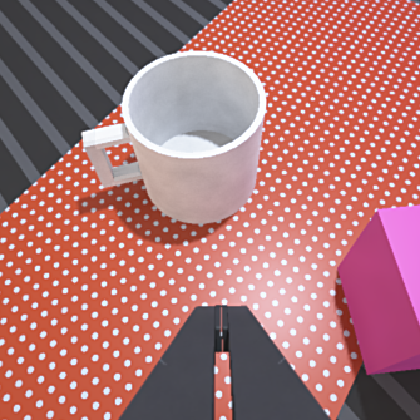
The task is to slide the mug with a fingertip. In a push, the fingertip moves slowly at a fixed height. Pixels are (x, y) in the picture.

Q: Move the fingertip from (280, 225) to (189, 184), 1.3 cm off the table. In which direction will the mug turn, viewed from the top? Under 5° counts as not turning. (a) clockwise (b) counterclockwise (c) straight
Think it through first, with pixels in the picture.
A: In the picture, it goes mostly left.
The center of mass is at (190, 149). Projected to the push's height, it's at (192, 165).
The push's line passes below the center of mass.
Pushing left, below the center of mass, turns it clockwise.
Answer: a
